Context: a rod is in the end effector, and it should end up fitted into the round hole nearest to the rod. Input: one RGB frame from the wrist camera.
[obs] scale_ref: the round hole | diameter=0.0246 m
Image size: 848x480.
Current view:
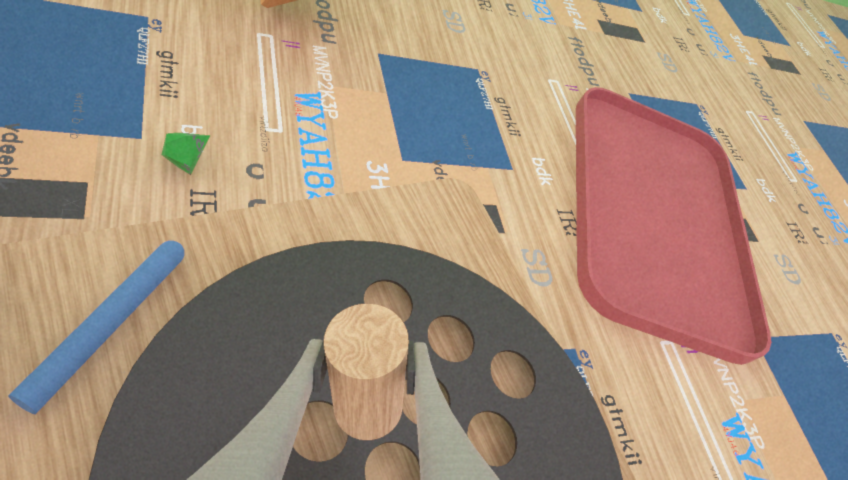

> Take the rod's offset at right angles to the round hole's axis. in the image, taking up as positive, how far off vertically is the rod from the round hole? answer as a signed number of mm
-2.0 mm

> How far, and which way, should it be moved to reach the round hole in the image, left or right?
9.3 mm left

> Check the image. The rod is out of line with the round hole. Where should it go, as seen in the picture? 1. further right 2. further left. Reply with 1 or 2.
2

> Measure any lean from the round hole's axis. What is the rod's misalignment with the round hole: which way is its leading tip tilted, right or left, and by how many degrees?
Right, 17 degrees

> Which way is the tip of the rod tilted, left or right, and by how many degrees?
Right, 17 degrees

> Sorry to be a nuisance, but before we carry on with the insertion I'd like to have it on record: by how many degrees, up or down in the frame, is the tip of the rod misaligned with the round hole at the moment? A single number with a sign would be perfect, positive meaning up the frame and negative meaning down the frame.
-2°

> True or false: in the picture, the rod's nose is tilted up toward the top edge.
False
